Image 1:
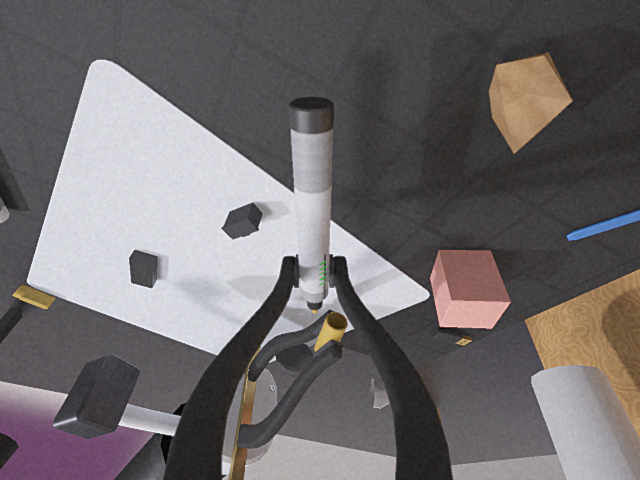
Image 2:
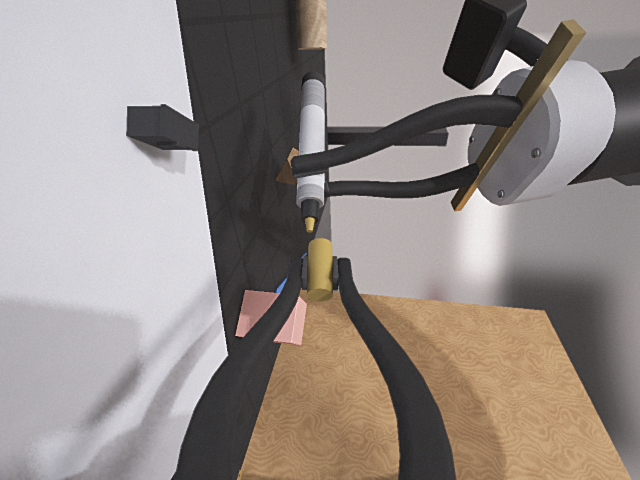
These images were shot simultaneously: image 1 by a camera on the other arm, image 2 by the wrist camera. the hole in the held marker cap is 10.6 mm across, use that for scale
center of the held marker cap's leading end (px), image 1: (337, 320)
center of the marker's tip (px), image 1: (314, 311)
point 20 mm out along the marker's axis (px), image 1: (315, 331)
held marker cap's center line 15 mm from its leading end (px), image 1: (330, 336)
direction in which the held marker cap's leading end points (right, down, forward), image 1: [0.22, -0.75, -0.62]
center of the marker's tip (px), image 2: (309, 231)
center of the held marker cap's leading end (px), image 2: (320, 245)
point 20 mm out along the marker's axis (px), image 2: (308, 269)
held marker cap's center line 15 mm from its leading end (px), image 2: (320, 269)
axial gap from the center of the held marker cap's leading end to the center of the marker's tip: 2.1 mm
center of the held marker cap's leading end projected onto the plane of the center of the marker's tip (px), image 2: (320, 241)
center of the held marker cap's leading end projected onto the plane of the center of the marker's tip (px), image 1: (337, 318)

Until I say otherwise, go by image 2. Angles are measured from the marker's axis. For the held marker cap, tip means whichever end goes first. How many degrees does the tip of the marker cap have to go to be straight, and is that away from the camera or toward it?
13.0°, toward the camera

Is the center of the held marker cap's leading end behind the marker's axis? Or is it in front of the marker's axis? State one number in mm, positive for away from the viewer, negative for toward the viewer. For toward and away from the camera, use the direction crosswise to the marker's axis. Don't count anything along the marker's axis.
11.8

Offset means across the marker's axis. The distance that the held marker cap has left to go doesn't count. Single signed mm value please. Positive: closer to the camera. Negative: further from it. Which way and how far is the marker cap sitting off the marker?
-11.8

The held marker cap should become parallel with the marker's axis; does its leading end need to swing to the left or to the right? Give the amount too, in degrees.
0.4° left

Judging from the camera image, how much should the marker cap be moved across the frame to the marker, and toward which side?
5.7 mm toward the left

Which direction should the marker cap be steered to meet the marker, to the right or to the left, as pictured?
It should be steered to the left.
